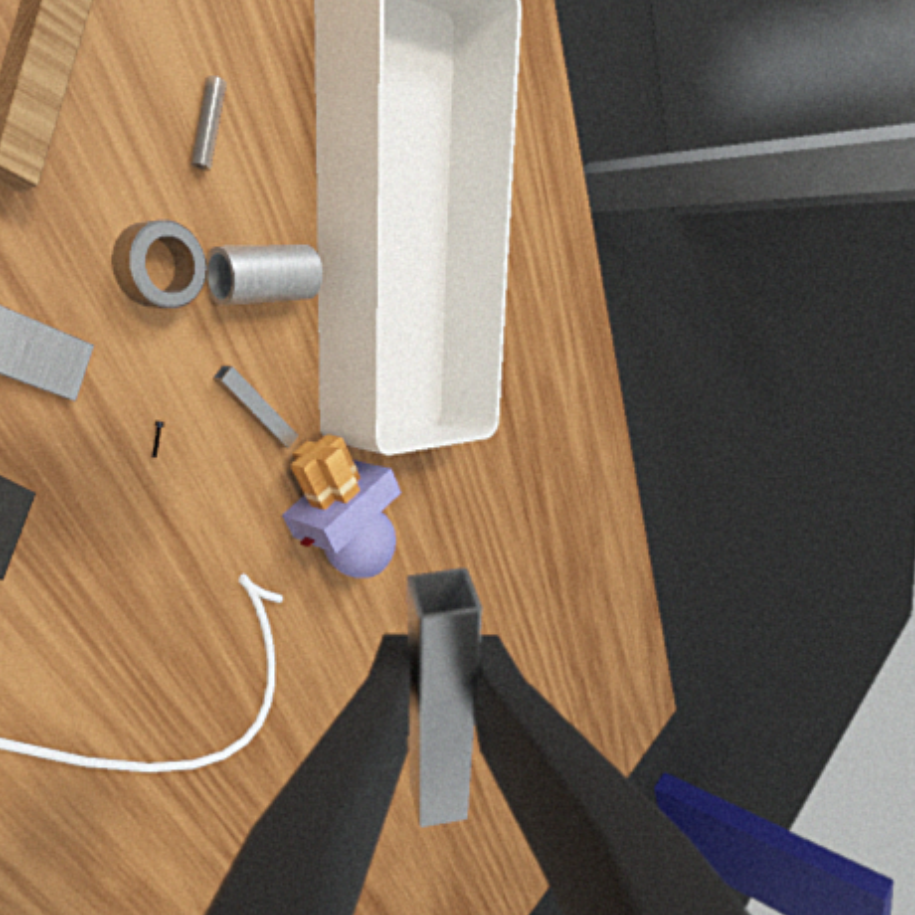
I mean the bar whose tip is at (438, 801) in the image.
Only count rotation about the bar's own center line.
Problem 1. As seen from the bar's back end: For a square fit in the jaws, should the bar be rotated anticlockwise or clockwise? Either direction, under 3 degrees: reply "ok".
clockwise
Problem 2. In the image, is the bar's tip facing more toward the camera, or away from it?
away
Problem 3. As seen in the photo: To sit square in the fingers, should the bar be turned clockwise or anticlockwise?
clockwise
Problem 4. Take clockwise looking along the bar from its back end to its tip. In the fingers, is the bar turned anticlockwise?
yes
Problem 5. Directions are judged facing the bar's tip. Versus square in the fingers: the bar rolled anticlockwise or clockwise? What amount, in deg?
clockwise, 11 degrees
